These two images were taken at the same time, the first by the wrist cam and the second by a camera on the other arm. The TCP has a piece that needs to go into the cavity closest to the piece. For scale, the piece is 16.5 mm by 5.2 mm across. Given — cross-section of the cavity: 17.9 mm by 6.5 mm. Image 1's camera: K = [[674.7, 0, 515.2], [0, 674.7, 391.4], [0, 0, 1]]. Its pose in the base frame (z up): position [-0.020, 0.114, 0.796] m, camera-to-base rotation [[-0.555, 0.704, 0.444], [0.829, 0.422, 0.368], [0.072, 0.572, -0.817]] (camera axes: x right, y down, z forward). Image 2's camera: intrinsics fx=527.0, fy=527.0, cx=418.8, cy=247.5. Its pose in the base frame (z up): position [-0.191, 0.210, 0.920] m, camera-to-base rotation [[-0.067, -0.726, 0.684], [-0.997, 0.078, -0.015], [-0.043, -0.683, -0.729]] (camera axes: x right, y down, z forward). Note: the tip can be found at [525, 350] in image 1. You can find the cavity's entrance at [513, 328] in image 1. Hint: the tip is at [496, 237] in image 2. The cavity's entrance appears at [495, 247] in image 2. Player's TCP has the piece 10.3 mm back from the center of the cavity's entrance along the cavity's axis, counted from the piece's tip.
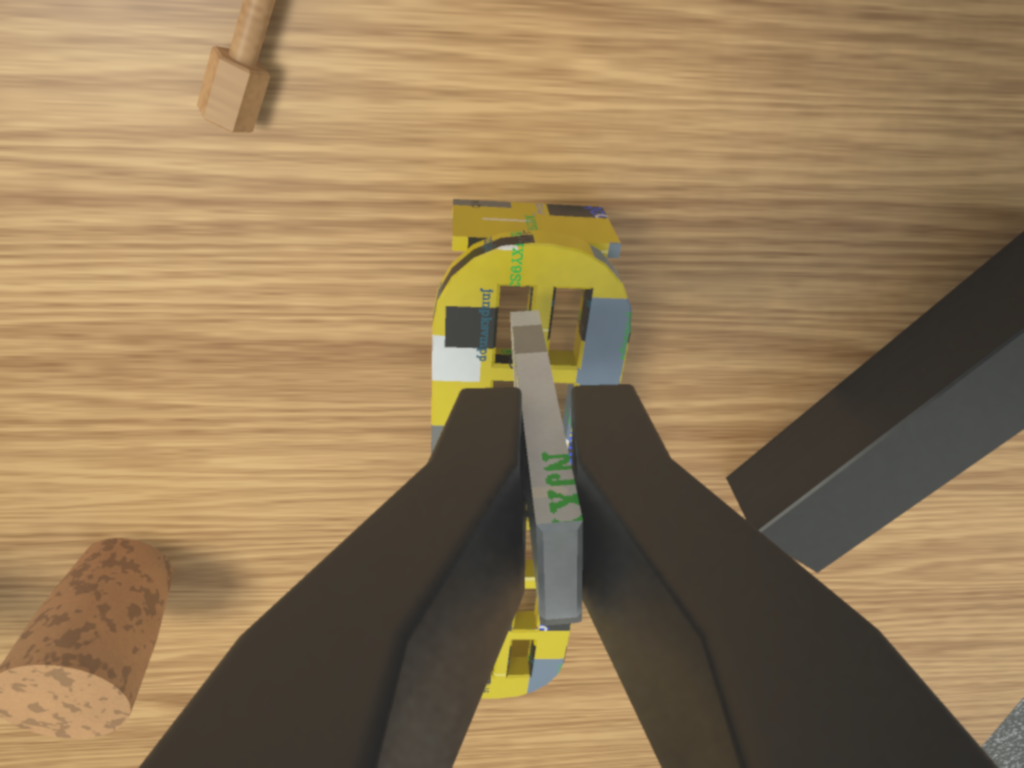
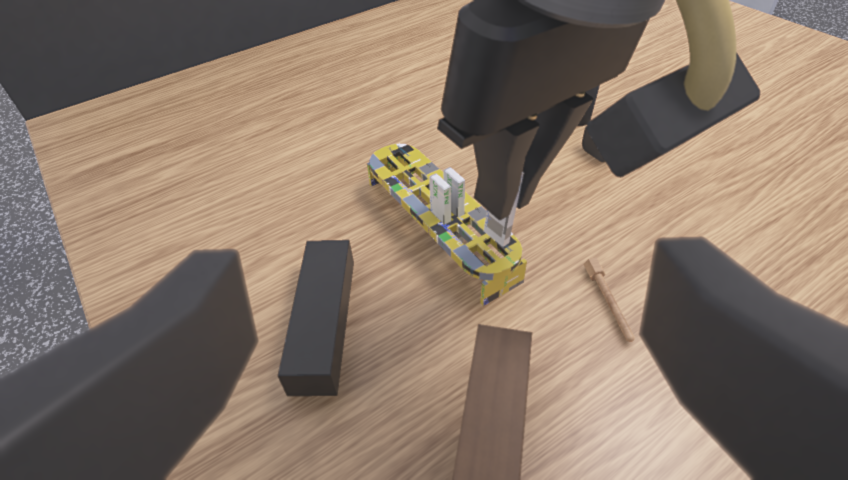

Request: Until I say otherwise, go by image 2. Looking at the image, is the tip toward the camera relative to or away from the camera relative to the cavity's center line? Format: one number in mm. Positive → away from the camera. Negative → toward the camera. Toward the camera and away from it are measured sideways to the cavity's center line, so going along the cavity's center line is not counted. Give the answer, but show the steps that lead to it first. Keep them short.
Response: Image 2: tip at [496, 237], cavity at [495, 247]
Image 1: tip at [525, 350], cavity at [513, 328]
Let g be the gap along the axis, d the offset away from image 2's camera, and s the offset to the right in image 2
s ≈ -0.3 mm
In image 2 it looks 5.7 mm out along the axis: 0.69 g + 0.73 d = 5.7
In image 1 it looks 1.7 mm across the axis (right is positive): -0.81 d - 0.59 s = 1.7
Solving: g = 10.3 mm, d = -1.9 mm
Answer: -1.9
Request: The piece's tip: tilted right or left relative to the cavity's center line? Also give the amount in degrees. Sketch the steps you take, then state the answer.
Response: Tip at [496, 237]
10 mm back along its center line: [498, 226]
If it were straight, that would be at [497, 225]
The difference has a component of 0.9 px right
At about 1.7 px/mm, that's 0.9 / 1.7 = 0.5 mm
Its rear end leans asin(0.5 / 10) = 3° that way, so its tip points left
Answer: left, 3°
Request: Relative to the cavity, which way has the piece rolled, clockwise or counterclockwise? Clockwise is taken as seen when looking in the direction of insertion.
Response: counterclockwise
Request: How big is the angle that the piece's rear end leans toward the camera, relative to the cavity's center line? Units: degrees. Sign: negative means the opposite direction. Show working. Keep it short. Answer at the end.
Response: If it were straight, the piece would be seen about 44° from end-on
It's seen about 43° from end-on
Its rear end leans 44 - 43 = 1° toward the camera, so its tip points away from the camera
Answer: 1
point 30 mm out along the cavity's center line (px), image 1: [526, 418]
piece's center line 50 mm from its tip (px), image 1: [554, 538]
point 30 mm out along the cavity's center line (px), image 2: [499, 211]
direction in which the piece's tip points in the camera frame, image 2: [-0.01, 0.65, 0.76]
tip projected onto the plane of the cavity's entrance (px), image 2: [495, 249]
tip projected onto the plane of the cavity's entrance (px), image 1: [521, 323]
